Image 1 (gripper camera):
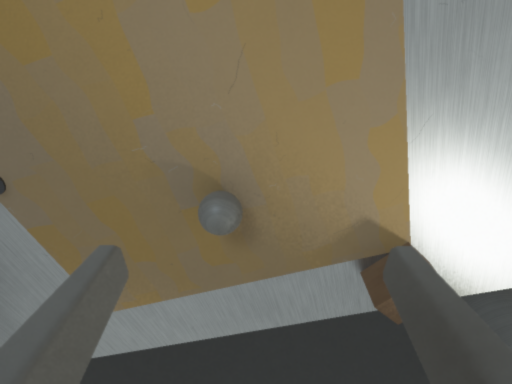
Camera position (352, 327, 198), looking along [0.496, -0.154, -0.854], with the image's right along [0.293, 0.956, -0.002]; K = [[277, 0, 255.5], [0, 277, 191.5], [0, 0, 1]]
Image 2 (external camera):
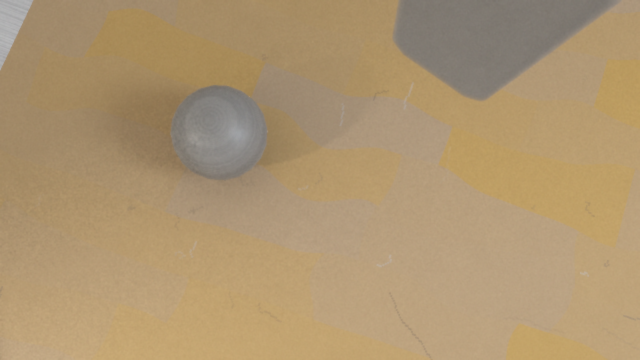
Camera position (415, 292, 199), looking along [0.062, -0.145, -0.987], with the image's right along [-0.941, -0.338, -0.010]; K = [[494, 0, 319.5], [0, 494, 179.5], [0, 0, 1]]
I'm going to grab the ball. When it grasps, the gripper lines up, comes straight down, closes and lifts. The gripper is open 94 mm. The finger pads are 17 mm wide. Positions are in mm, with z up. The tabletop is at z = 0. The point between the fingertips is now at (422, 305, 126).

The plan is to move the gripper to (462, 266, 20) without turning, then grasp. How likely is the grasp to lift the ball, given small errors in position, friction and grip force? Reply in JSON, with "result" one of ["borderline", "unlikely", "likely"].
{"result": "likely"}

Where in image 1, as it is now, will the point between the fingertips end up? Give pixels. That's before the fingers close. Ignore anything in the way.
(222, 207)
